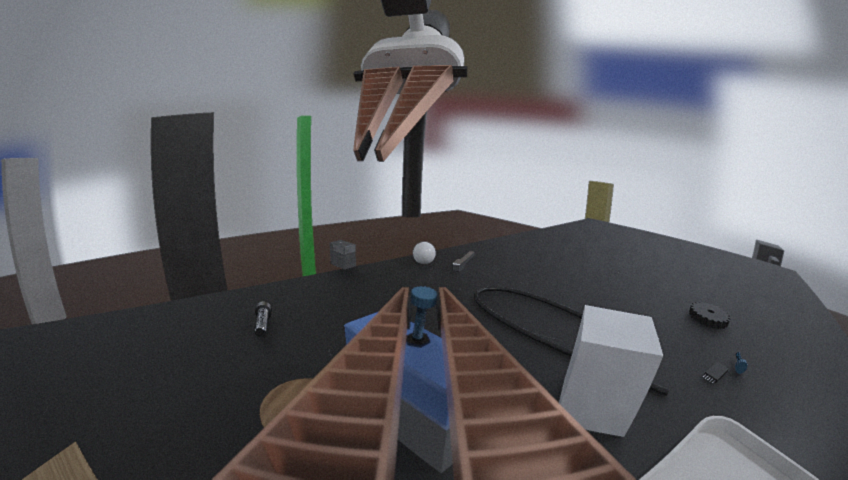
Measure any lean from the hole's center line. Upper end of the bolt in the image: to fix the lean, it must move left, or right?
left
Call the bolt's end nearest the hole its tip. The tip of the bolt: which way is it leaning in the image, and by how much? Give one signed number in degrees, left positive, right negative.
6°
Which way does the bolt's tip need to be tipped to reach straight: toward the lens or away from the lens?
Toward the lens, by 4°.
